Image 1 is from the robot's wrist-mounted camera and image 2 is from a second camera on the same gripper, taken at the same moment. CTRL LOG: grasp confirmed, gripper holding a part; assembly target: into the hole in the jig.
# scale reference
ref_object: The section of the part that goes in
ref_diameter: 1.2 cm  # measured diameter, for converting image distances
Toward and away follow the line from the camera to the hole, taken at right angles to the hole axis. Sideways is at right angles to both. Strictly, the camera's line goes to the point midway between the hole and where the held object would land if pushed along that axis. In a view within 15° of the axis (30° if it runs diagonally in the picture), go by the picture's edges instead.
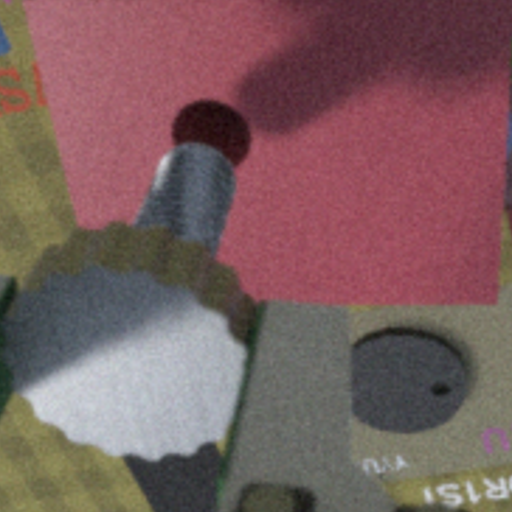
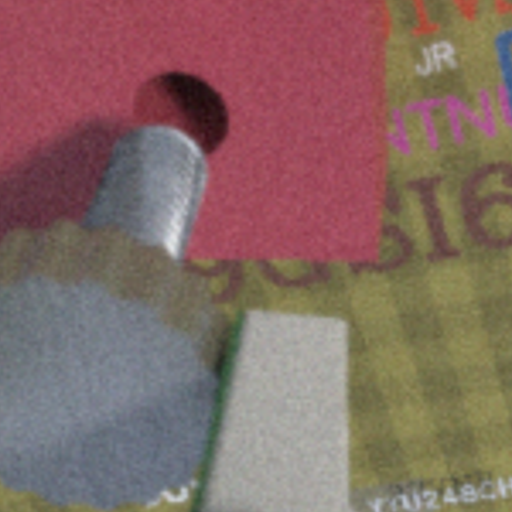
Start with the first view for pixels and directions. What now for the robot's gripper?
It's lined up and straight, so push it straight in.
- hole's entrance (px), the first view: x=211, y=137
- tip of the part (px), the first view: x=198, y=177
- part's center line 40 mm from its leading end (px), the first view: x=135, y=345
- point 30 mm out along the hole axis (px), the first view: x=172, y=239
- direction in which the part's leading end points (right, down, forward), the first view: [0.06, -0.64, 0.76]
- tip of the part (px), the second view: x=160, y=166
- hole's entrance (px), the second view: x=180, y=116
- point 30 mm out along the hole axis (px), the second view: x=134, y=245
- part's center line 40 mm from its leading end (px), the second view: x=84, y=371
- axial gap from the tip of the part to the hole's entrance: 13 mm
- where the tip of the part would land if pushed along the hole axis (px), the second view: x=178, y=116
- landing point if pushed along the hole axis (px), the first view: x=213, y=137
